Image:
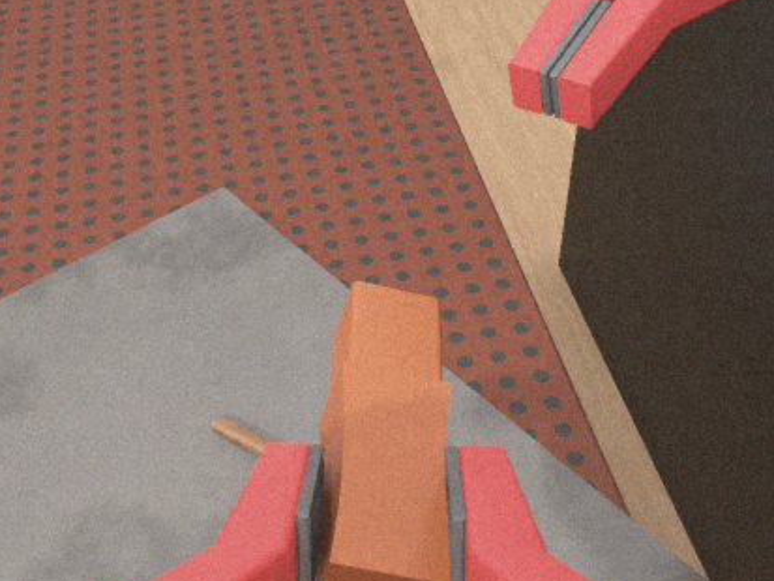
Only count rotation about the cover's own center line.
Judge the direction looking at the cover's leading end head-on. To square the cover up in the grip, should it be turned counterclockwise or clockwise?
Clockwise

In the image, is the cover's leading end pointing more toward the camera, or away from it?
Away

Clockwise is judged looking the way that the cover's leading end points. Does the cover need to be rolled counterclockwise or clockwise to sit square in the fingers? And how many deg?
17° counterclockwise

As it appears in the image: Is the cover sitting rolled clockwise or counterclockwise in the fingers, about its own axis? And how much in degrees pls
17° clockwise
